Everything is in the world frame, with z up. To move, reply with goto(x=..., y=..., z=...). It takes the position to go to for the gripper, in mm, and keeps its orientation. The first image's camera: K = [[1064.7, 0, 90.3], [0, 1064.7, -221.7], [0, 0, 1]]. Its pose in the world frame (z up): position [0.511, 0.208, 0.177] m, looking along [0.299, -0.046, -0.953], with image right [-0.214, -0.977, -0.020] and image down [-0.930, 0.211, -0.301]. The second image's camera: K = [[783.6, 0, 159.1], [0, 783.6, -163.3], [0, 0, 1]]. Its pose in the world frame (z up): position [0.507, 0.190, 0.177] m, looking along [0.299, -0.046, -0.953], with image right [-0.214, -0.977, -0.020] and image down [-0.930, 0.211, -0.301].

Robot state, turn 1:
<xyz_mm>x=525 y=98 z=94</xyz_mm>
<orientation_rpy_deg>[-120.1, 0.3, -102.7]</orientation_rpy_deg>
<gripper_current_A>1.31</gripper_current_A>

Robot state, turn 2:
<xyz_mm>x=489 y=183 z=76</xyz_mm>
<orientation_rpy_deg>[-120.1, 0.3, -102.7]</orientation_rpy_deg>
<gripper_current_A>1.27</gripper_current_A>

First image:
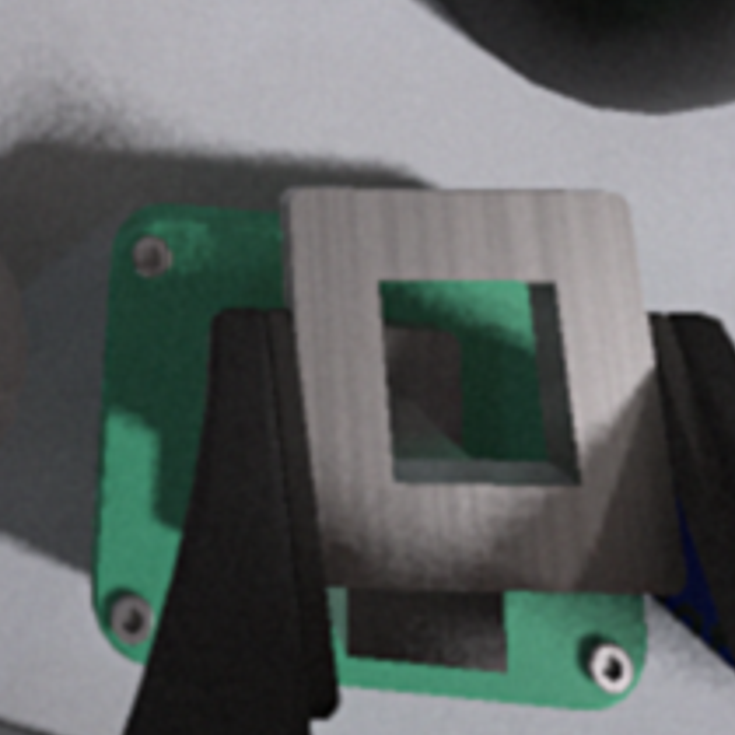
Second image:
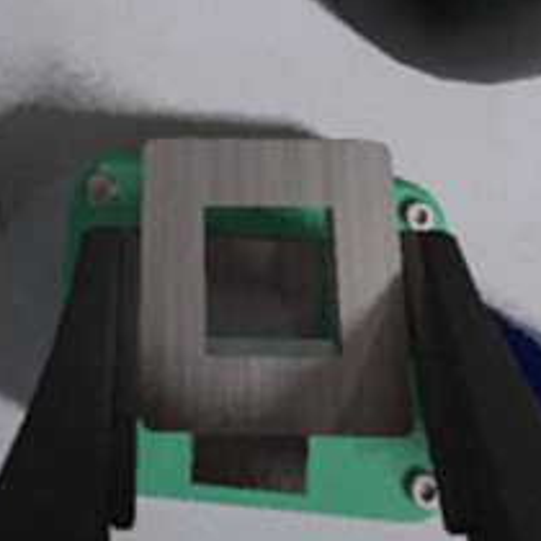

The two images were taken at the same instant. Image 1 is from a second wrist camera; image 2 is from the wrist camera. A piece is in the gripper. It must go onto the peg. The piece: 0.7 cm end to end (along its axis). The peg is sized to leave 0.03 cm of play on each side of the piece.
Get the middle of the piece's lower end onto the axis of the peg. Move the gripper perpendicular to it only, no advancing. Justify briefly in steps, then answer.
Now at x=489 y=183 z=76
Move by x=-18 y=5 z=0
x: 489 - 18 = 471
y: 183 + 5 = 188
z: 76 + 0 = 76
Final answer: goto(x=471, y=188, z=76)

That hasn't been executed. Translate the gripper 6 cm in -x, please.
goto(x=429, y=183, z=76)
